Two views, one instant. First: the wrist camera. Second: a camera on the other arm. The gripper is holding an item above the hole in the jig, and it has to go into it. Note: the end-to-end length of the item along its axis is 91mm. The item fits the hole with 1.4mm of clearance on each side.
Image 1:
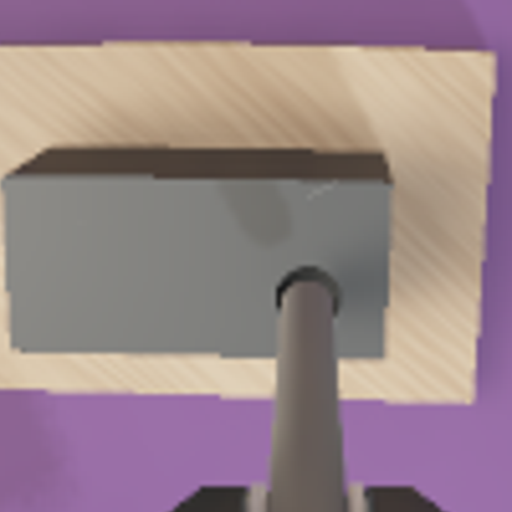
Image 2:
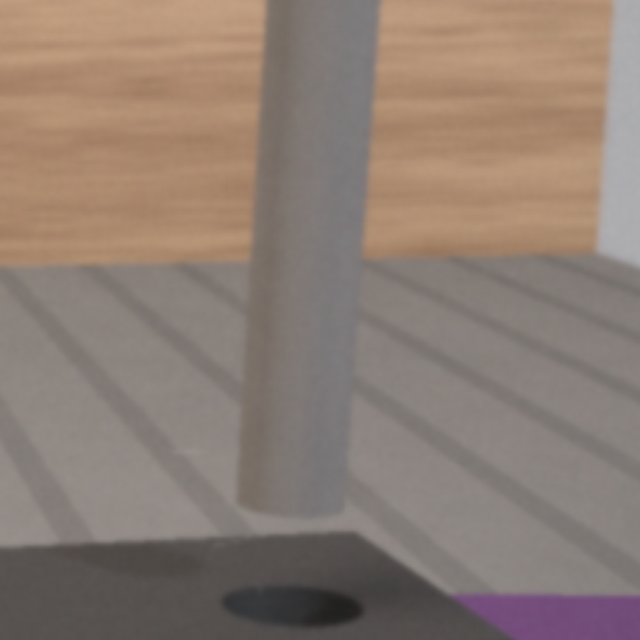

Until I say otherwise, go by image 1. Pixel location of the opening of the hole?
[308, 298]

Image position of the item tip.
[307, 305]

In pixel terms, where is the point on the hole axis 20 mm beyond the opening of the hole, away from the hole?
[305, 332]

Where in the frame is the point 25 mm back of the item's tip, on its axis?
[307, 352]

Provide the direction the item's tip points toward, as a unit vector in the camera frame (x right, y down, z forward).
[0.00, -0.37, 0.93]

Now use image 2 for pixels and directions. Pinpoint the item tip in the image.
[289, 504]

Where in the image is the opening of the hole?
[291, 605]

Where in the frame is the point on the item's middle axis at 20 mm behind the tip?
[305, 268]

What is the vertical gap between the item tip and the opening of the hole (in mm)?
8.5

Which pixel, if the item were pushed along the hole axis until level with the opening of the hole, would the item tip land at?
[285, 601]

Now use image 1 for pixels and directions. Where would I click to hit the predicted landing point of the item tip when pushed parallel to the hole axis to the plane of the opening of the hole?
[308, 291]

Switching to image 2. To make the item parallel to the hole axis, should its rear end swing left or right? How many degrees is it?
1° left

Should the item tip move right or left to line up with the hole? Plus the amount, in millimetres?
0.5 mm right
